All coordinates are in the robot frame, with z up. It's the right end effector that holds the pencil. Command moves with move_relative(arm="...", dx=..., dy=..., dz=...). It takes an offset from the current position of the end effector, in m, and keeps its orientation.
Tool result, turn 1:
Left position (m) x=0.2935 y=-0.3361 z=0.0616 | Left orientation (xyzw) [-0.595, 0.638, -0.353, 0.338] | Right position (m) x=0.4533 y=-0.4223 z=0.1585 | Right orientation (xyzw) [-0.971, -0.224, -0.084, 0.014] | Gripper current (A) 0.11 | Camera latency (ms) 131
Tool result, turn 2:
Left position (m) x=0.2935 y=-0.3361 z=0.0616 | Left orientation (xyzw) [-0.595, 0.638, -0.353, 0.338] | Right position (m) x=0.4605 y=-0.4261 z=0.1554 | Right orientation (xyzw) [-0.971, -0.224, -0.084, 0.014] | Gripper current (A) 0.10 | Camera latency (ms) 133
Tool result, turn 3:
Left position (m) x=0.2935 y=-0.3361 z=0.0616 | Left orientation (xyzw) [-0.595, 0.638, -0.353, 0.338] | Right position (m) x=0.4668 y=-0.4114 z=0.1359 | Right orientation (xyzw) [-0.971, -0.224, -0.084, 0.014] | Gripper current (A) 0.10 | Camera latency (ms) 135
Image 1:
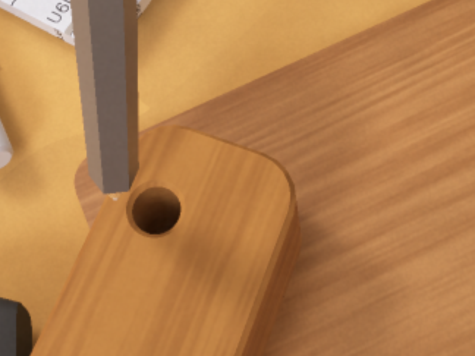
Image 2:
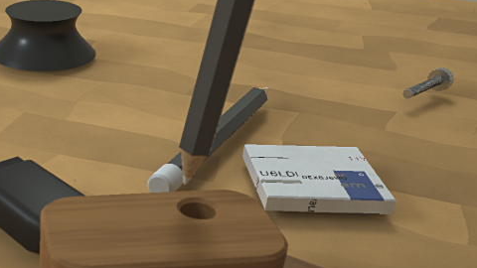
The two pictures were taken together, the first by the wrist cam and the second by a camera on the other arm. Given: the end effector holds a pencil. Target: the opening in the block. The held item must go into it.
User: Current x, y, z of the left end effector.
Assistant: x=0.2935 y=-0.3361 z=0.0616
